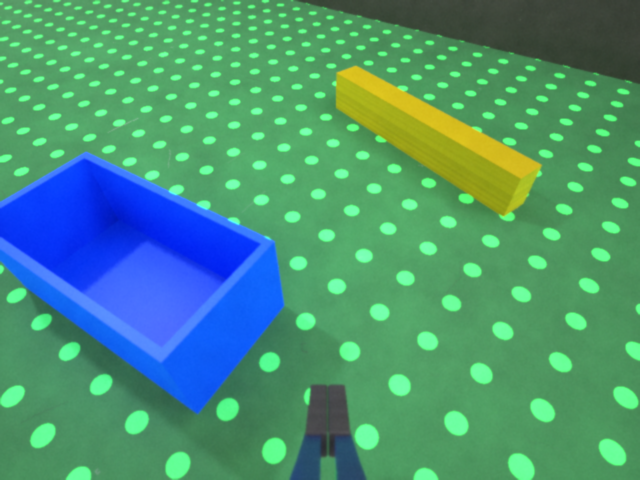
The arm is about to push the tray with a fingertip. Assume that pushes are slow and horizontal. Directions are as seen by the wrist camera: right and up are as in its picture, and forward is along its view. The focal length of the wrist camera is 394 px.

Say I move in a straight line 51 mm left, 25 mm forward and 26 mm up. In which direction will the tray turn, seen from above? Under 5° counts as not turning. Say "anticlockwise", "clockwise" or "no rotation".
no rotation

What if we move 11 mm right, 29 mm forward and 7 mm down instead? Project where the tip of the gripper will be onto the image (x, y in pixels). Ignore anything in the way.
(353, 385)

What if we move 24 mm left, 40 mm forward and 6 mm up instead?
(273, 347)
